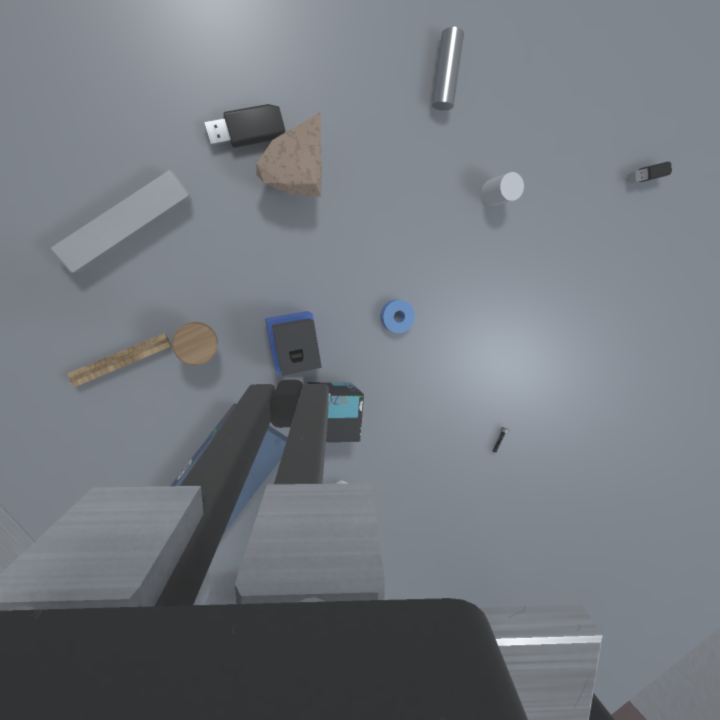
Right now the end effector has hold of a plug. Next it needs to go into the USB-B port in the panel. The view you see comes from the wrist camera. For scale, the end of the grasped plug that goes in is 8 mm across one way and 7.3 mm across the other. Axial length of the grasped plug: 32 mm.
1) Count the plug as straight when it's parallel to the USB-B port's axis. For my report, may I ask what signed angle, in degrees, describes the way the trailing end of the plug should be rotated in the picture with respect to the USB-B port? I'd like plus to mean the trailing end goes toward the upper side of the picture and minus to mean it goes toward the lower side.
+2°
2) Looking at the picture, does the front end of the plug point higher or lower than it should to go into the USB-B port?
higher
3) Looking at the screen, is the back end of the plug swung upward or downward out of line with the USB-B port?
downward
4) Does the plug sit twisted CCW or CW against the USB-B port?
It sits twisted 8° CW.
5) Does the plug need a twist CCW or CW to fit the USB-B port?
It needs an 8° twist CCW.
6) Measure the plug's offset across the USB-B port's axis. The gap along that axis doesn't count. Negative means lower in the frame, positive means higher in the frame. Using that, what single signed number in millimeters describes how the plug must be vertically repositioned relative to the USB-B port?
-2 mm
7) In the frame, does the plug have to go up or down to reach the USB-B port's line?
It has to go down in the frame.
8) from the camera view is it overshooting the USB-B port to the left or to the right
to the left
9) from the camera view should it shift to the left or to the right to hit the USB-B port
to the right
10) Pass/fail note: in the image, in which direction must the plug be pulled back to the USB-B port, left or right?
Right
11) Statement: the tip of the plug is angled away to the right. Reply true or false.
true
